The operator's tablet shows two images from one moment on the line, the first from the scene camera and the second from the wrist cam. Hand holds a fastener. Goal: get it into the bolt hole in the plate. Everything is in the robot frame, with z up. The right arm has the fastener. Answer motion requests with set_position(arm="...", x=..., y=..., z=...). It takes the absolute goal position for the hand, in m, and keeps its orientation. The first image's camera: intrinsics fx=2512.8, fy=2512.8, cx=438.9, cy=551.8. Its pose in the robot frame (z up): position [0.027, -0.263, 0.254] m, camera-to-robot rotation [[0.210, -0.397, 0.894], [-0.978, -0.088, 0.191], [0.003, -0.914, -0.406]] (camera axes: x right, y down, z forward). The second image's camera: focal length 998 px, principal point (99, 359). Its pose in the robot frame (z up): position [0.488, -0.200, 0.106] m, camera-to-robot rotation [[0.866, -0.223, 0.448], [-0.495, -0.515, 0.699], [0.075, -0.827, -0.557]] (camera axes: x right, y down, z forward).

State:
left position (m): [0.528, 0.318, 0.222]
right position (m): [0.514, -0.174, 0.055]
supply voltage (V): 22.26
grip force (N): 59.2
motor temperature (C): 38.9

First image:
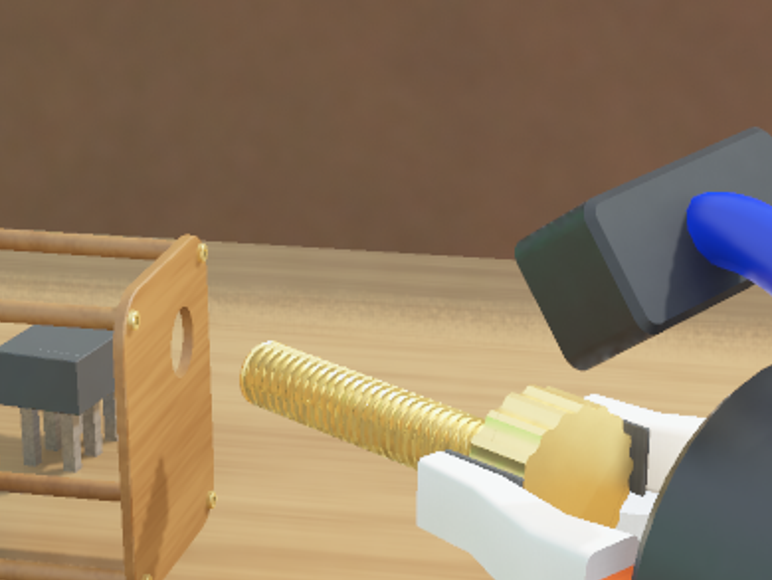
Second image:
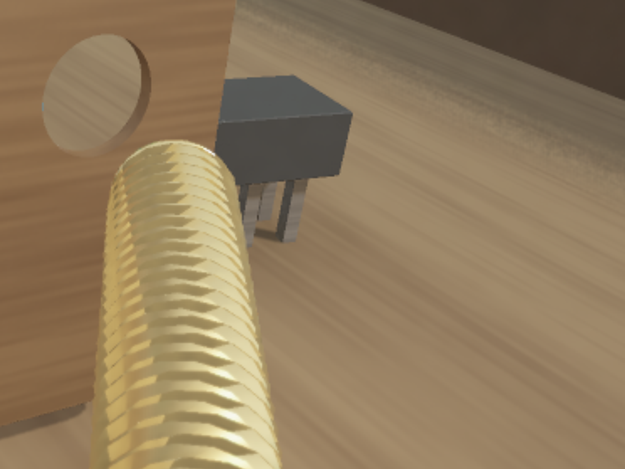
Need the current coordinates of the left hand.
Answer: [0.528, 0.318, 0.222]
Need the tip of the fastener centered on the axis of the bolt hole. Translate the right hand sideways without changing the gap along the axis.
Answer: set_position(arm="right", x=0.514, y=-0.174, z=0.061)
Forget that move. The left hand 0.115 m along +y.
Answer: set_position(arm="left", x=0.528, y=0.433, z=0.222)
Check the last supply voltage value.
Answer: 22.26 V
